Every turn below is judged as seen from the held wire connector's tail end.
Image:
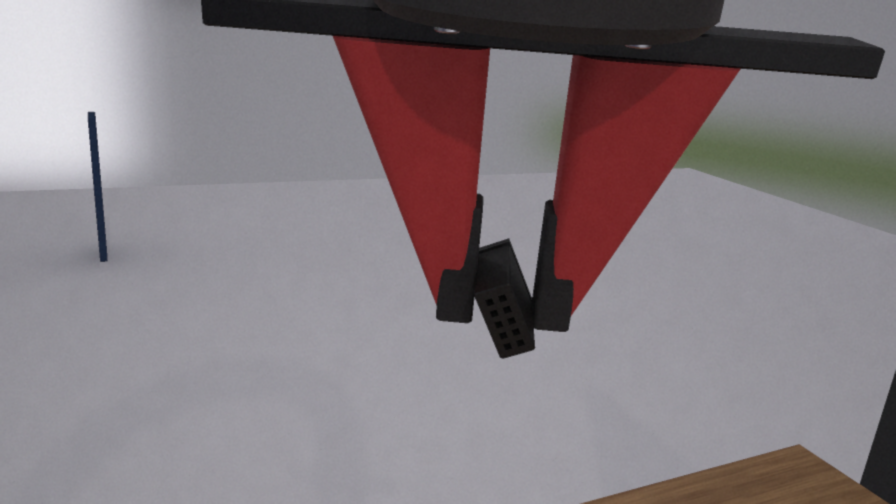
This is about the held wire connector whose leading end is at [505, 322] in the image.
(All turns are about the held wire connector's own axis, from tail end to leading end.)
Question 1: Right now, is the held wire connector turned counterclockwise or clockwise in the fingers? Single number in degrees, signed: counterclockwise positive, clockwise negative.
-25
